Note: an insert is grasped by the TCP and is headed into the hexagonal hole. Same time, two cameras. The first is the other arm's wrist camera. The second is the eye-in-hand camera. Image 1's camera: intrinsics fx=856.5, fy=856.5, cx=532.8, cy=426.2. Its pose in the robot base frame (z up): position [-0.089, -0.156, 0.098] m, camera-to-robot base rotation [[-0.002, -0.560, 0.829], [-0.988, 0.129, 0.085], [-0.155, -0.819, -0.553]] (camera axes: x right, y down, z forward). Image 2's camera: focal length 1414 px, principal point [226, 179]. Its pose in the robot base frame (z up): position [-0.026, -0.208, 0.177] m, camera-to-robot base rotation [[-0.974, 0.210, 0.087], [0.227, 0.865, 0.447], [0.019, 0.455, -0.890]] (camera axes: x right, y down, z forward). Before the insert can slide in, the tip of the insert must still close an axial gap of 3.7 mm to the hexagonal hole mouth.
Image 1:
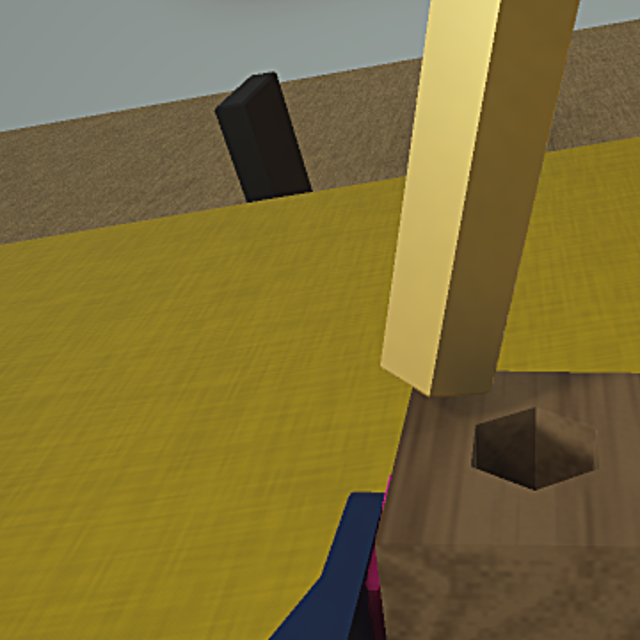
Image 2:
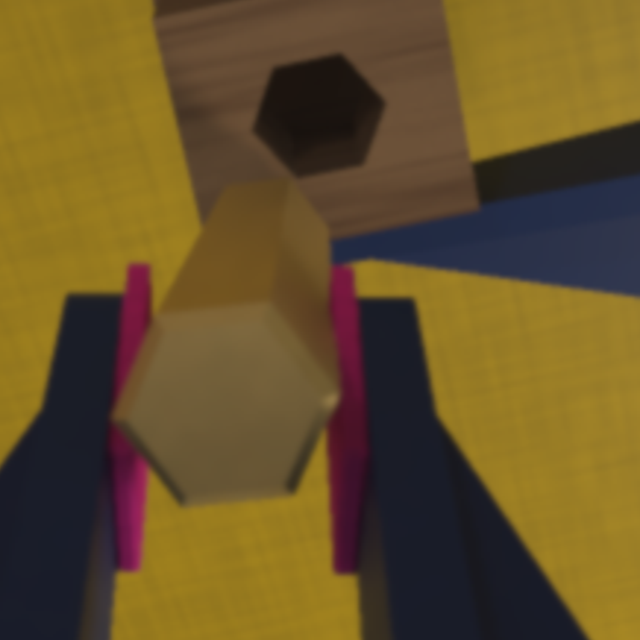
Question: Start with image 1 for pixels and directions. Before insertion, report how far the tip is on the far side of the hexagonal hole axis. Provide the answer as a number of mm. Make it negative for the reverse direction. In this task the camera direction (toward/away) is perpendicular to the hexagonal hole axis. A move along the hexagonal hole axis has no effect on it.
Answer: 8.0

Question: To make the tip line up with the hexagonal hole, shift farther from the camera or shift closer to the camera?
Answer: Closer

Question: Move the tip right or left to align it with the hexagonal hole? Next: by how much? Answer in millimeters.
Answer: Right, 8.9 mm

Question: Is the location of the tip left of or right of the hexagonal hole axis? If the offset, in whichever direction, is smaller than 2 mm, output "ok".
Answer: Left

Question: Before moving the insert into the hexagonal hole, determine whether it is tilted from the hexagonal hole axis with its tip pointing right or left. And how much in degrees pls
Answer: Left, 11.8°

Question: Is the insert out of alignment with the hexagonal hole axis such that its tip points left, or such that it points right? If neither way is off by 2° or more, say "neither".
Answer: Left

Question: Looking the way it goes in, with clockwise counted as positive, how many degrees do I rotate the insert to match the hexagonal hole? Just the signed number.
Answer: -4.6

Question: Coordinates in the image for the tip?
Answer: [440, 370]

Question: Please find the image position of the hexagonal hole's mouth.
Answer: [535, 446]

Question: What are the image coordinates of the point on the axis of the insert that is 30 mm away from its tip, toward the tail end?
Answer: [499, 48]

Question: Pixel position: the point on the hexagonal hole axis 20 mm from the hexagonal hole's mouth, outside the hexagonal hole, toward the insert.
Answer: [538, 242]

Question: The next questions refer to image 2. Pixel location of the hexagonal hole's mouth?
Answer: [318, 116]

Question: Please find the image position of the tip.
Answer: [265, 234]

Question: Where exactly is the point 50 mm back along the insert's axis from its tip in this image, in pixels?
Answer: [237, 354]

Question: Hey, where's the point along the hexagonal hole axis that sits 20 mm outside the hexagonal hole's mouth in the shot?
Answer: [330, 180]

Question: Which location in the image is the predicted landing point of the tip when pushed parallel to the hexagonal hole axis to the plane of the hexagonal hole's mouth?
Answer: [264, 221]

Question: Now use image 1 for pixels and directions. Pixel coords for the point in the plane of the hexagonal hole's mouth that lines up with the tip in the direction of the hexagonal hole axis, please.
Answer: [441, 402]

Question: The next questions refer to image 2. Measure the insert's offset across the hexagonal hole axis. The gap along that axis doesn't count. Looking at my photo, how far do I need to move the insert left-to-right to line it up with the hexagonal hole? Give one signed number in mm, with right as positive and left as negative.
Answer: +6.3 mm
